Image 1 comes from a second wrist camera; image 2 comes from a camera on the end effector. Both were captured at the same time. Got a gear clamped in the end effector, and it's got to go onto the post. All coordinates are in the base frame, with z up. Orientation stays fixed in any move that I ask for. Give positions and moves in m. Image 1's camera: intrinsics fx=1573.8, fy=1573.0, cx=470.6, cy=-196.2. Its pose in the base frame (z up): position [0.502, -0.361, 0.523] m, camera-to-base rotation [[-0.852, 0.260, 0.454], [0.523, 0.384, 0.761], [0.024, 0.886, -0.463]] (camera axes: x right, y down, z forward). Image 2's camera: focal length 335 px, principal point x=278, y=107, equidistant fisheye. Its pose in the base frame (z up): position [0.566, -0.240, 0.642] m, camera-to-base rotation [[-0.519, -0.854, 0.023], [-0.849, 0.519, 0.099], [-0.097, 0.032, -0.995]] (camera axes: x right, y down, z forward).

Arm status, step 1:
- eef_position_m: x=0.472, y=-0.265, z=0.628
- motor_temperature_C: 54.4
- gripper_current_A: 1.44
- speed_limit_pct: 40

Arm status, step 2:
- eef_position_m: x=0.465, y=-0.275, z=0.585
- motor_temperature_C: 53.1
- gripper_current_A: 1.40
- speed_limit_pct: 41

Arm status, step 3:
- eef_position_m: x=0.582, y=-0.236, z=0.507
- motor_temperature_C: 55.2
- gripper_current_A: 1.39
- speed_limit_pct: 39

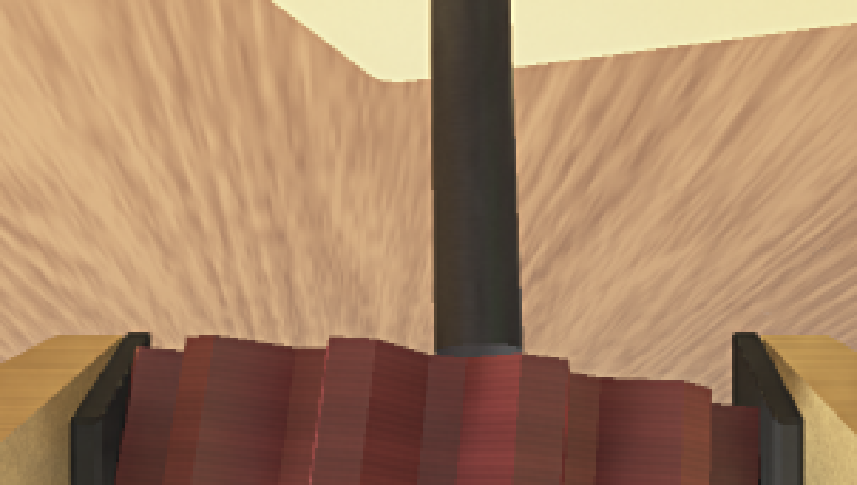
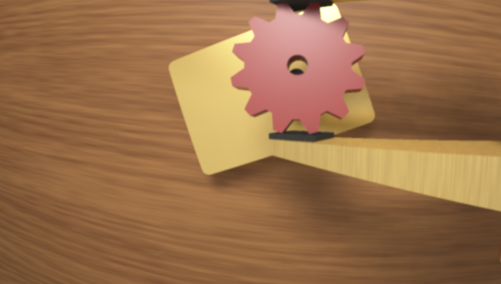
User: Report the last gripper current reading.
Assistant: 1.39 A
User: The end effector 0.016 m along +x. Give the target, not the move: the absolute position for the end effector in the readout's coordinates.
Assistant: x=0.598, y=-0.236, z=0.507
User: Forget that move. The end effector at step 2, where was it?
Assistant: x=0.465, y=-0.275, z=0.585
